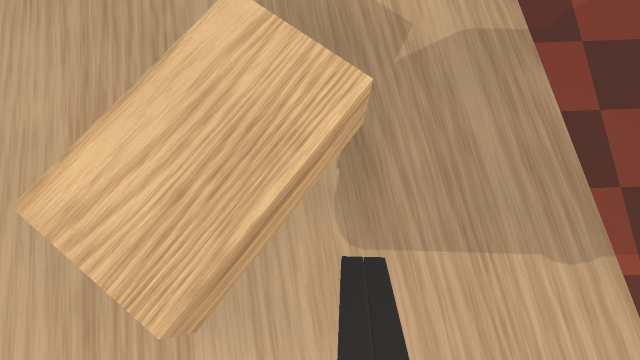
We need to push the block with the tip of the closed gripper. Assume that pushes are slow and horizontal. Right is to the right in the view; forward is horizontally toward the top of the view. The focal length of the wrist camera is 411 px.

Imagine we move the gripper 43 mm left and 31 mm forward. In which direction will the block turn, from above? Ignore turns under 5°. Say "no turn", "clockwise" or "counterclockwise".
no turn

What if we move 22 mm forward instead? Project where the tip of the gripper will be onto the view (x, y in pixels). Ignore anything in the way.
[360, 208]
